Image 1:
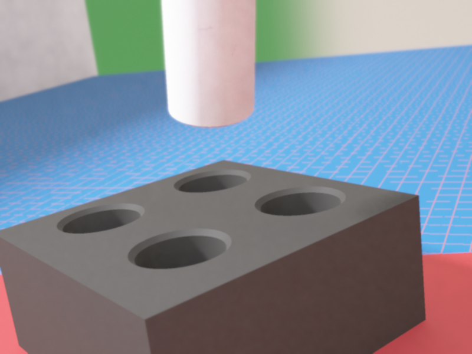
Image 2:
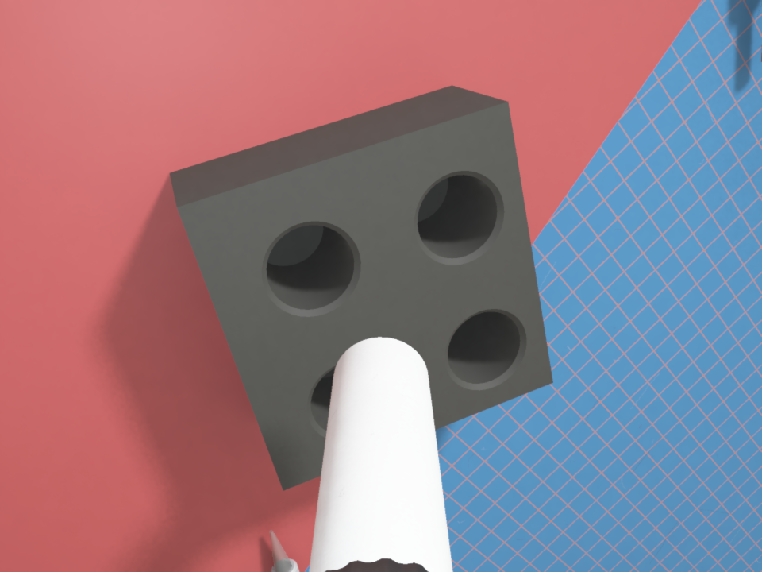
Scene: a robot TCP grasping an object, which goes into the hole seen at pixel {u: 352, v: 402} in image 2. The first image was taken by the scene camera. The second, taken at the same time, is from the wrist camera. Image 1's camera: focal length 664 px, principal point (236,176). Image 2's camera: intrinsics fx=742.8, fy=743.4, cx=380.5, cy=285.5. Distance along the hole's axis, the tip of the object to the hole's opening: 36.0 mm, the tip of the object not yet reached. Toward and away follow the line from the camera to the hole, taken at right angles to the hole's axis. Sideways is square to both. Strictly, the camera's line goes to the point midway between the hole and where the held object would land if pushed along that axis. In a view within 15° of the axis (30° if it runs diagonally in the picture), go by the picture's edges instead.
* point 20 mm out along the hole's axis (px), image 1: (293,142)
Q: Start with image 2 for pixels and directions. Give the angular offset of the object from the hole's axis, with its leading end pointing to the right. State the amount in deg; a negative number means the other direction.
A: +15
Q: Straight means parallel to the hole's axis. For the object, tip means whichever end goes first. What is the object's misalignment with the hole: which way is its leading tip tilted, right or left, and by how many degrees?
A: Right, 15 degrees
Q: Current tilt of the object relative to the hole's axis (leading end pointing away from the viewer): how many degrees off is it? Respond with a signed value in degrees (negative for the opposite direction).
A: +8
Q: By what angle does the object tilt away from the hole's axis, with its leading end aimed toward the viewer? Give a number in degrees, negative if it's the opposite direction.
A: -8
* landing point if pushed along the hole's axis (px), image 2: (346,325)
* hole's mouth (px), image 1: (299,200)
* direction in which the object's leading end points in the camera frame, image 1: [0.00, 0.85, 0.52]
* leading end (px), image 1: (211,110)
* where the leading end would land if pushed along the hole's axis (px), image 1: (226,221)
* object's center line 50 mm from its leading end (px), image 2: (381,492)
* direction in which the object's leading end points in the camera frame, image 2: [0.00, -0.36, 0.93]
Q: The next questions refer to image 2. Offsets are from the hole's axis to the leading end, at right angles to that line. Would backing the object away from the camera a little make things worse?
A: No
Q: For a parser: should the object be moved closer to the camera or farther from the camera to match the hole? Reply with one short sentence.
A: It should be moved farther from the camera.
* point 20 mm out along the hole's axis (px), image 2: (369,434)
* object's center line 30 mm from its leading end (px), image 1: (209,13)
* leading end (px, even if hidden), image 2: (381,378)
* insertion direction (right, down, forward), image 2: [-0.30, -0.35, 0.89]
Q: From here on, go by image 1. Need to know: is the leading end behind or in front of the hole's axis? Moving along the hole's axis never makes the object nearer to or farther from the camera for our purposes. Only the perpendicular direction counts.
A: in front
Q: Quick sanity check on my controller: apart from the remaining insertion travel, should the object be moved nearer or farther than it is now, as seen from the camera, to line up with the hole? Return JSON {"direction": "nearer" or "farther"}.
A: {"direction": "farther"}
